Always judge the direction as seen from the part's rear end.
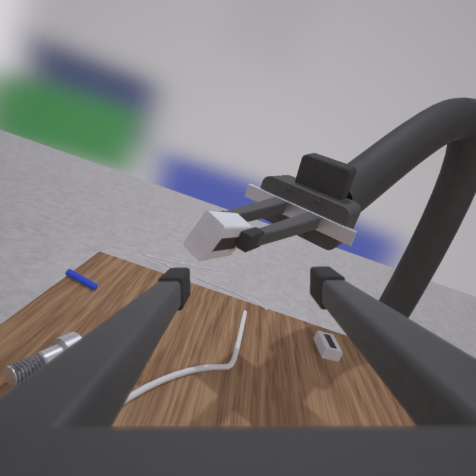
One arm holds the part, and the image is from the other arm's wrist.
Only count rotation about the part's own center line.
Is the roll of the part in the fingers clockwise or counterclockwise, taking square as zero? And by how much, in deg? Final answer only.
Counterclockwise, 15.1 degrees
